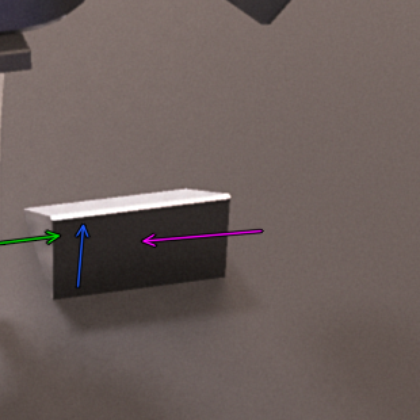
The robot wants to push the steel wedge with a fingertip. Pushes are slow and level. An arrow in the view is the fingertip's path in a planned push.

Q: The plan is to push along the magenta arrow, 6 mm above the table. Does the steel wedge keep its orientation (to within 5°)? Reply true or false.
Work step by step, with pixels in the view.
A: The push goes from [261, 231] to [143, 241].
In the view, it goes mostly left.
The center of mass is at [127, 230]. Projected to the push's height, it's at [127, 243].
The push's line passes through the center of mass.
Pushing left, through the center of mass, slides it with almost no turn.
Answer: true
